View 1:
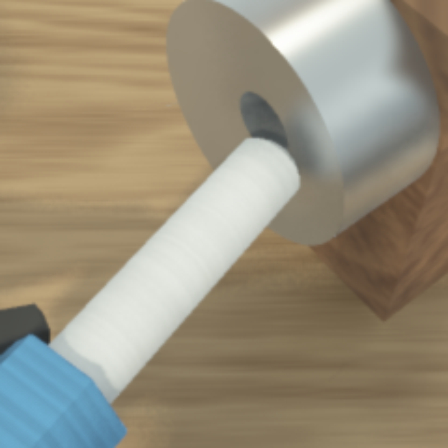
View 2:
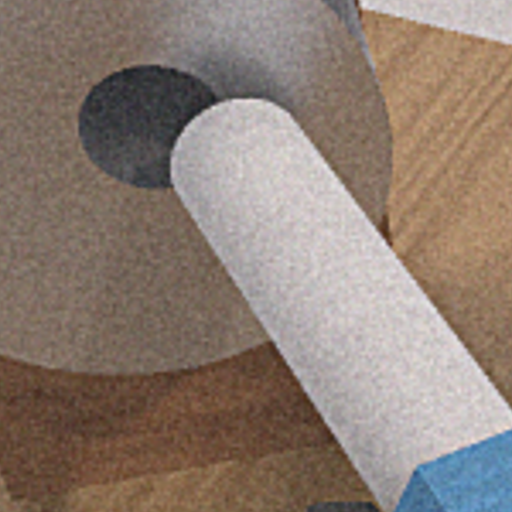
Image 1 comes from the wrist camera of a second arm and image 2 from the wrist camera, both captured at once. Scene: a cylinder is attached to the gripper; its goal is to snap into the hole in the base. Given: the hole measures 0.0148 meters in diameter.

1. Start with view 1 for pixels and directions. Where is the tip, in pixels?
[275, 160]

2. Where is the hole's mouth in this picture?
[263, 125]

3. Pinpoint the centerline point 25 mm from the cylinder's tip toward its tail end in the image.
[197, 245]

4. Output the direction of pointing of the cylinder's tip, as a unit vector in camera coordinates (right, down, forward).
[0.59, -0.63, 0.51]

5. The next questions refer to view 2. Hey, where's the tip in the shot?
[231, 150]

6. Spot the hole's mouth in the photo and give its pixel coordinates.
[154, 129]

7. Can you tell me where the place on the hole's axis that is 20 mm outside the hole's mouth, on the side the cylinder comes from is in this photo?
[174, 251]

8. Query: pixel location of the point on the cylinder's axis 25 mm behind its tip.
[329, 290]

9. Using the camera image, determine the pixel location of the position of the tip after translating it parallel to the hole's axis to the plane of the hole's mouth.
[227, 135]

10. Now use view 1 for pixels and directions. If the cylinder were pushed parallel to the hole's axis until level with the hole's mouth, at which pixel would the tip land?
[285, 153]

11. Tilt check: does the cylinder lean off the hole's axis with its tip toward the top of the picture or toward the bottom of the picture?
up

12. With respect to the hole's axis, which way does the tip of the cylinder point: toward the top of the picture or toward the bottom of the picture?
up

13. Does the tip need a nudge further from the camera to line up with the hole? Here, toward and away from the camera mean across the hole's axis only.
yes

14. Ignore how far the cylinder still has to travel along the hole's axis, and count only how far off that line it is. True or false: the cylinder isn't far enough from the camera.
True

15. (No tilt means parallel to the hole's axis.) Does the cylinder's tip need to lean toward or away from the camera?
It needs to lean toward the camera.

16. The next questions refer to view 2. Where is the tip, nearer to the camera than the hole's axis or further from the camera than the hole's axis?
further

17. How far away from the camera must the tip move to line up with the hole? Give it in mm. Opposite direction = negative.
-1.6
